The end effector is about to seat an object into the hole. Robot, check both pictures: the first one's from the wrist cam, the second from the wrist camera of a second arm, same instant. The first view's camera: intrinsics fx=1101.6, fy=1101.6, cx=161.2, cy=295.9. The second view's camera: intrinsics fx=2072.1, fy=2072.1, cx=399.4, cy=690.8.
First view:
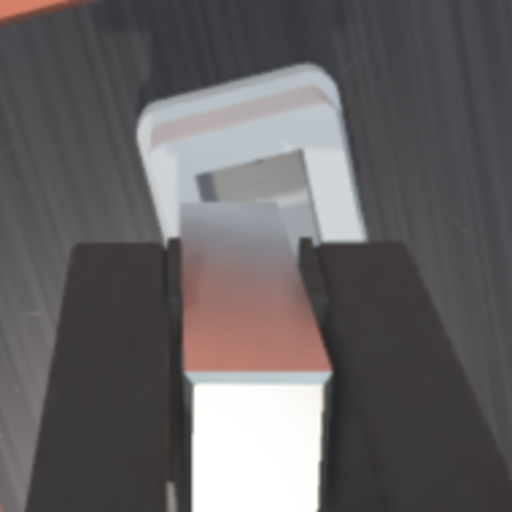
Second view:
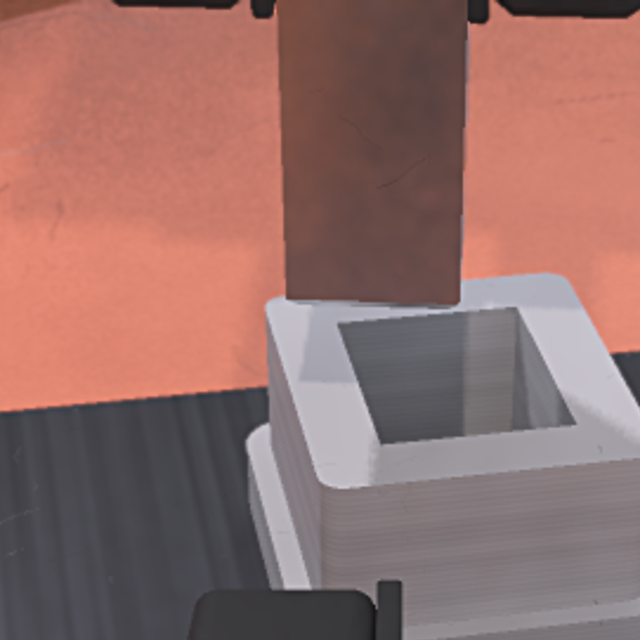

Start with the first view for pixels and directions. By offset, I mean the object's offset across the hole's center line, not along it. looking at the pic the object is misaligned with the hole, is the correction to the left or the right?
to the right
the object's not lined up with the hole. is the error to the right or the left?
to the left
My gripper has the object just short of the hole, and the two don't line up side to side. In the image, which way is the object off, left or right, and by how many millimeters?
Left, 6 mm
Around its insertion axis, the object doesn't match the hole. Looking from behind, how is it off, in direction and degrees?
Clockwise by 14°
